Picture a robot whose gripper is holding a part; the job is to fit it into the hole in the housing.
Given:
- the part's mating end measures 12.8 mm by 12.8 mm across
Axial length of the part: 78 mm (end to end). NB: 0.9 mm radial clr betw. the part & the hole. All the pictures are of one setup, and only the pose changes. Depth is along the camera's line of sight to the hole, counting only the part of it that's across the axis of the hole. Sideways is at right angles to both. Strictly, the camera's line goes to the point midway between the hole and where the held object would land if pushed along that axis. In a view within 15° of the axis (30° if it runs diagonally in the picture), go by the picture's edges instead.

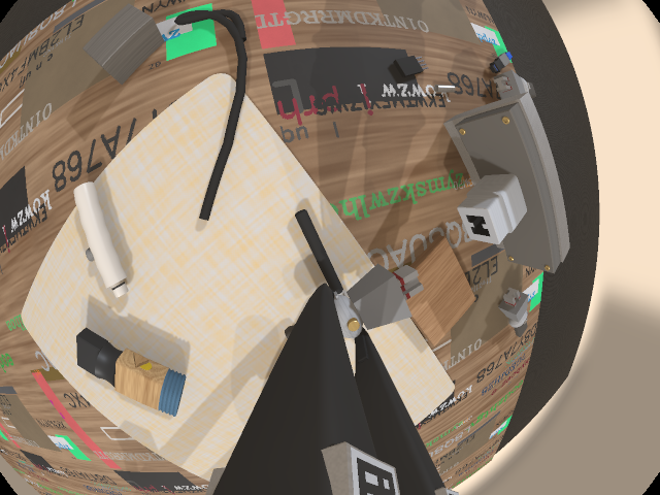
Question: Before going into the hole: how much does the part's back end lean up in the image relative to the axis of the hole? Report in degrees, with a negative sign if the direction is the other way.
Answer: 11
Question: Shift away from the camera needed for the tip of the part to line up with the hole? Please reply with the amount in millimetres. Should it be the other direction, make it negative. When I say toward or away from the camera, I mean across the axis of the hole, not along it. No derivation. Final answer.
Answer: -3.0
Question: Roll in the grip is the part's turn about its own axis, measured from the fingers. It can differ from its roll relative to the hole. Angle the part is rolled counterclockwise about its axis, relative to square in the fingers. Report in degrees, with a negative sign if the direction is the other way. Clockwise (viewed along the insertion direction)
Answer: 1
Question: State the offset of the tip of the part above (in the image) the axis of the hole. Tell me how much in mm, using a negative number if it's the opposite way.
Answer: 5.6
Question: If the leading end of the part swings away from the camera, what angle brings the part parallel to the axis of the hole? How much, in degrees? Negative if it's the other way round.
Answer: 0
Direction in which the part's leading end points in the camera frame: [0.88, -0.47, 0.05]

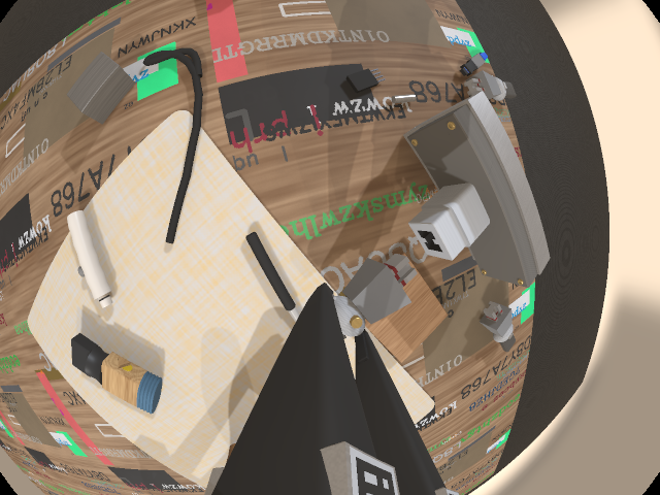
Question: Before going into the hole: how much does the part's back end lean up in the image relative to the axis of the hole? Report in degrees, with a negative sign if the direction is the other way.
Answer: 0
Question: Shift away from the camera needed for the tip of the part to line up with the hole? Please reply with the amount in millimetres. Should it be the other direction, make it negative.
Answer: 0.0
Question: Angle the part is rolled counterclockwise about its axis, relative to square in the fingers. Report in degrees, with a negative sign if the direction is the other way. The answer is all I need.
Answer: 0
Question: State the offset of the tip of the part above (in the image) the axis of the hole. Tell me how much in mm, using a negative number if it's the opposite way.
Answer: 0.0
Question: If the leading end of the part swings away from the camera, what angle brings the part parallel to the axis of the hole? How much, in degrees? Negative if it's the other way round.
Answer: 0
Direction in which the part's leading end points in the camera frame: [0.77, -0.63, 0.11]

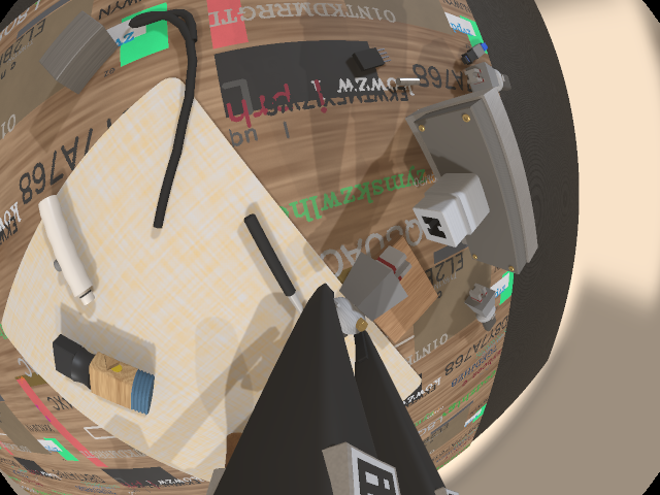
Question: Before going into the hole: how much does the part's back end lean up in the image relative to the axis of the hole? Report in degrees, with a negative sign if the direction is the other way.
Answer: -5
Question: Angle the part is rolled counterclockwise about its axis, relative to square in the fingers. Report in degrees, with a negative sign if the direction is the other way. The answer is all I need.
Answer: -22
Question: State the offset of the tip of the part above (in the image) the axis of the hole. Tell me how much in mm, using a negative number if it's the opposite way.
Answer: 1.6
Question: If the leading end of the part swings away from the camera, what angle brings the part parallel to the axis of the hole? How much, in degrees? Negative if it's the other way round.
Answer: 3
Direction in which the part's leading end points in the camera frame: [0.69, -0.71, 0.12]

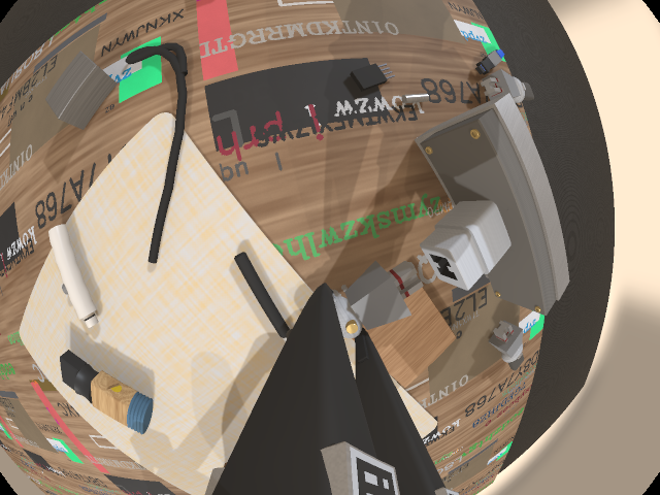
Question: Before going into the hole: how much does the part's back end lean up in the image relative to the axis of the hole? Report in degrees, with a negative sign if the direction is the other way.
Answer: 8
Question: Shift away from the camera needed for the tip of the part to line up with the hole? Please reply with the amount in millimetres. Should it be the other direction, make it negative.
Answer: -10.1
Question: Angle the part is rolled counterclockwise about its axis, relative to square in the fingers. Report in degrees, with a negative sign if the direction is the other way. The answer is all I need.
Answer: -3
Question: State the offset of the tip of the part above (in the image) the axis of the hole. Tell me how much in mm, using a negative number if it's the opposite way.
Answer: 8.5
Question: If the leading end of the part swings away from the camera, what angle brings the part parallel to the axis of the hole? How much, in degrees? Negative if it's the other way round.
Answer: 5
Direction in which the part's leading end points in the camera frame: [0.84, -0.53, -0.04]

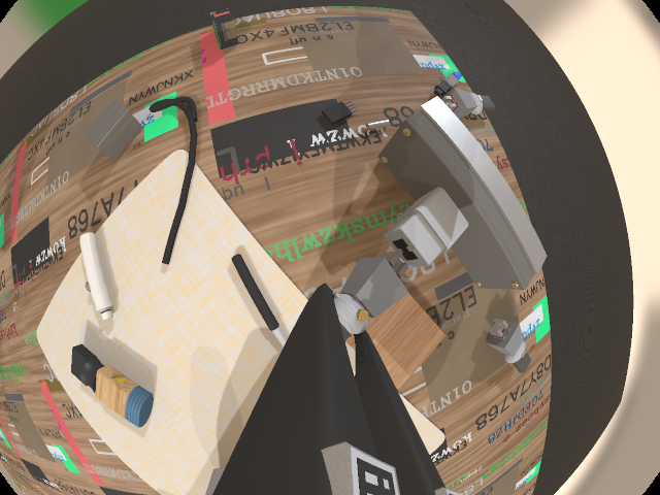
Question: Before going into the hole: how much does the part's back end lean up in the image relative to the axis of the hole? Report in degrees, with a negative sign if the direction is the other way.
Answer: -5
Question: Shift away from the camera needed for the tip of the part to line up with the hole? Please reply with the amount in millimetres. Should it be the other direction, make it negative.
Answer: -9.2
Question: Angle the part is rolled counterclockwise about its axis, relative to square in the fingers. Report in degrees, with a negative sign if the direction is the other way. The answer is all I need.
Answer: 0
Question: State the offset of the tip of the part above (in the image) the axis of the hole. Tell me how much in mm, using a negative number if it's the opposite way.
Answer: -0.8
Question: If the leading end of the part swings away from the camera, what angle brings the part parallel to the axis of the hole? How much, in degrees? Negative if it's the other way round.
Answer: -9
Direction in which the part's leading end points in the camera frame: [0.68, -0.64, 0.35]

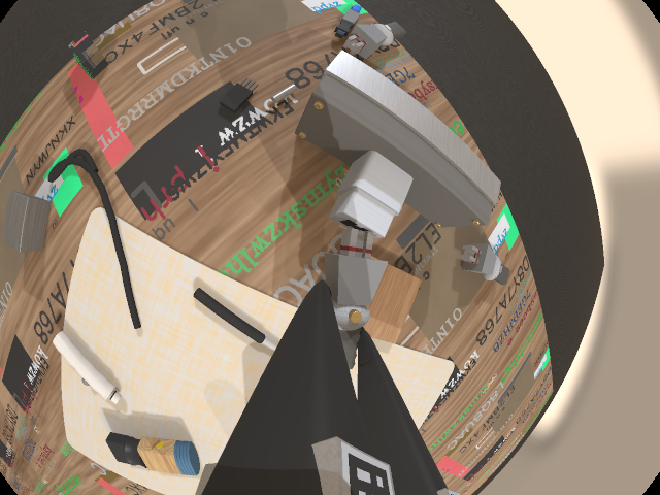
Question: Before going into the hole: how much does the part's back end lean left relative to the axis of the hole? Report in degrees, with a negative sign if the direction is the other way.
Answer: -18
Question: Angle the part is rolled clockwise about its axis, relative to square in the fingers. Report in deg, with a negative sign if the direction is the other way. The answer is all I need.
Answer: -1
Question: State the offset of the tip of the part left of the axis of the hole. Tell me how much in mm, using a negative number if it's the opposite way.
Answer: -2.4
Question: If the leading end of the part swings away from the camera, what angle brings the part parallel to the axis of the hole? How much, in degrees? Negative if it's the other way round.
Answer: 7
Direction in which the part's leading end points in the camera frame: [0.14, -0.99, 0.01]
